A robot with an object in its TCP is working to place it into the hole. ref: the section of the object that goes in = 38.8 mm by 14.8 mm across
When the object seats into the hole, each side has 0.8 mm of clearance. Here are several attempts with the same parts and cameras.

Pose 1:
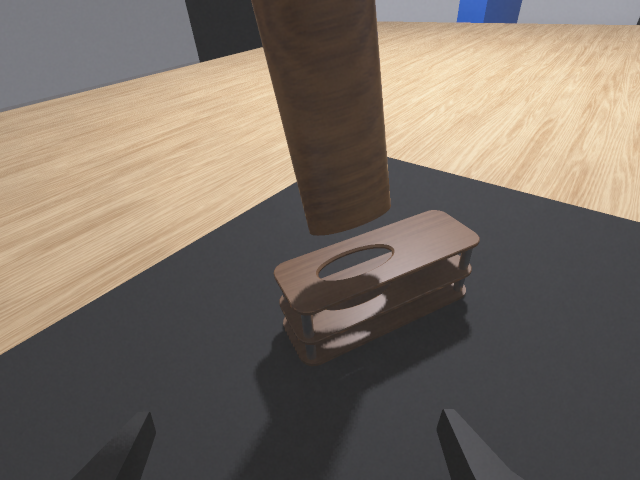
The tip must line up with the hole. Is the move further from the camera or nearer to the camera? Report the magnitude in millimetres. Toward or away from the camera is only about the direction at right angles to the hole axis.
Nearer, 1 mm

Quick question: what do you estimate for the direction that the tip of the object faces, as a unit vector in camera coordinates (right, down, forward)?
[0.18, 0.78, 0.59]

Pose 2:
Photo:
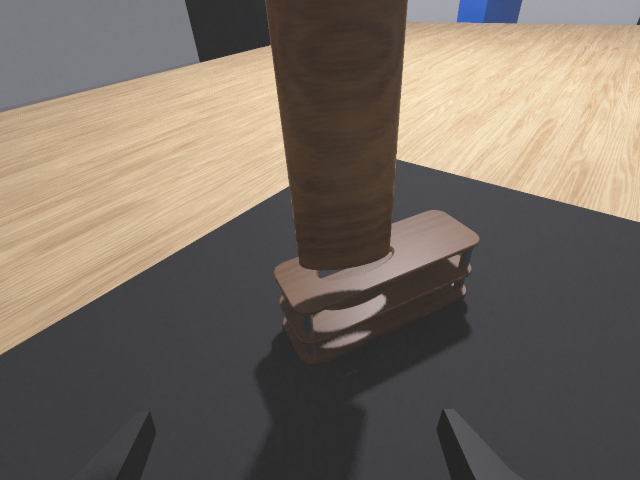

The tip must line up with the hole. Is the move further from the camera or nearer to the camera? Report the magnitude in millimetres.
Further, 15 mm

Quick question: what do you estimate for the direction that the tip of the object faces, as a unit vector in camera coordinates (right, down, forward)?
[0.06, 0.80, 0.60]

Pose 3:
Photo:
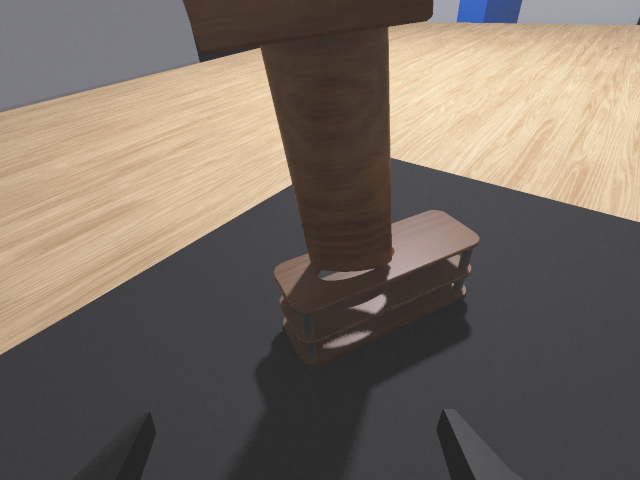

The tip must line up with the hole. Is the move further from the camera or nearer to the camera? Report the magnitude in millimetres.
Further, 2 mm

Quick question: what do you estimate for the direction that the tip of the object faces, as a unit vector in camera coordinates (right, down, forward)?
[0.15, 0.74, 0.66]

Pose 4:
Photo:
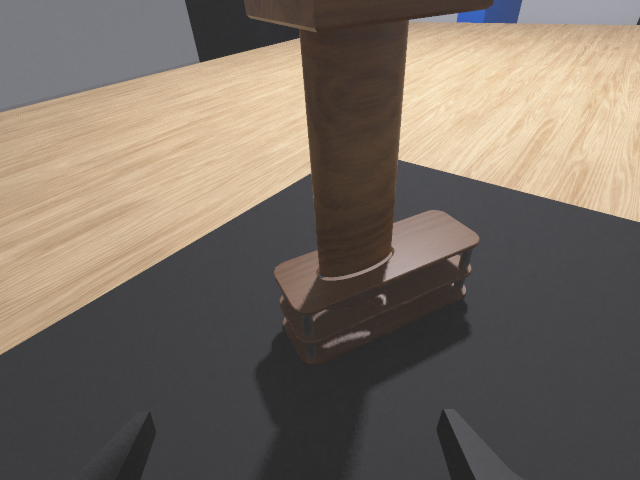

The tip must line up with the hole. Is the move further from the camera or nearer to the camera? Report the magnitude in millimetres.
0 mm

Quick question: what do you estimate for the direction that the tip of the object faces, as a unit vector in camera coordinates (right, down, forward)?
[0.06, 0.79, 0.60]

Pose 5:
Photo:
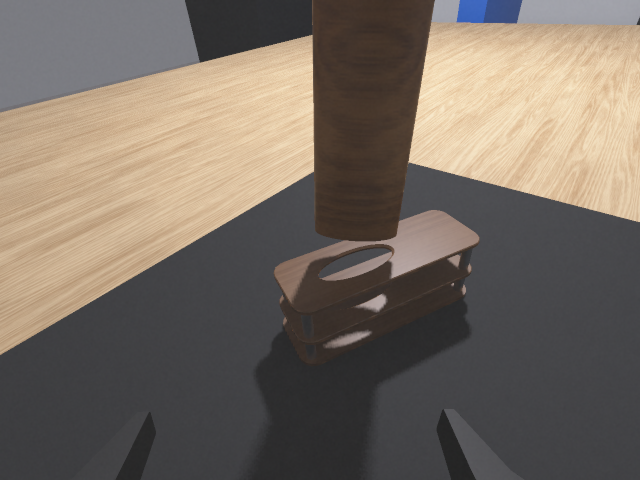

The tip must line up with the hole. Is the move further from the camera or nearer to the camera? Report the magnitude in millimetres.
Nearer, 7 mm

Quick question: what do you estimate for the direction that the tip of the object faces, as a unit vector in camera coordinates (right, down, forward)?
[0.00, 0.79, 0.61]

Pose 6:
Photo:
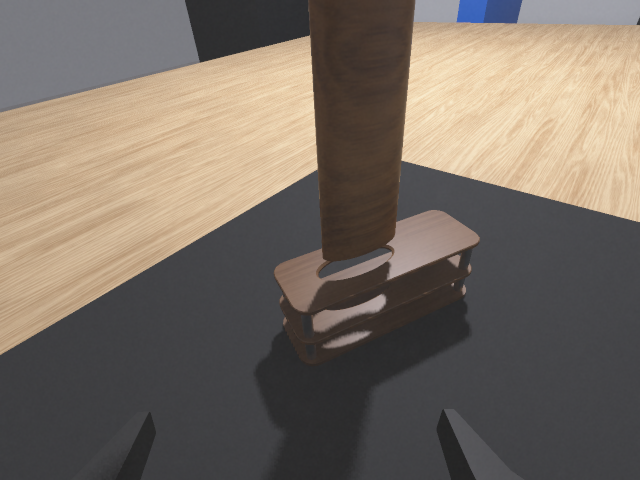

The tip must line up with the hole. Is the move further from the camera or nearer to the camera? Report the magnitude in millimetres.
Further, 3 mm

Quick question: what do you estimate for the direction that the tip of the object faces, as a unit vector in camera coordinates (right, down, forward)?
[0.05, 0.82, 0.57]

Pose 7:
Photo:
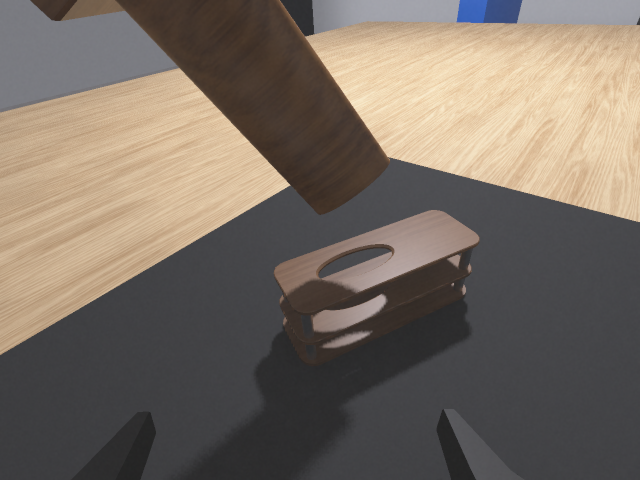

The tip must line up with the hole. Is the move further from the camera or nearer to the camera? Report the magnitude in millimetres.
Nearer, 7 mm

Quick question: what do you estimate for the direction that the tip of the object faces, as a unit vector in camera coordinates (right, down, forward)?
[0.60, 0.60, 0.53]

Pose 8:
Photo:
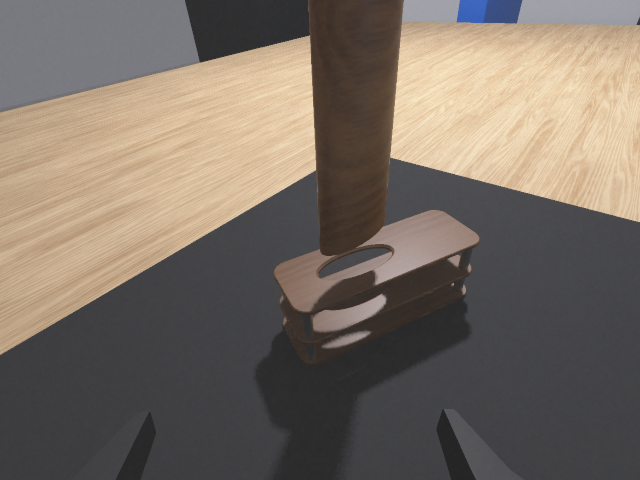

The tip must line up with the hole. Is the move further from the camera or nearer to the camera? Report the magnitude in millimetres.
Further, 6 mm

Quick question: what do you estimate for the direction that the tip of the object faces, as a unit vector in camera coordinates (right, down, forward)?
[0.04, 0.80, 0.59]
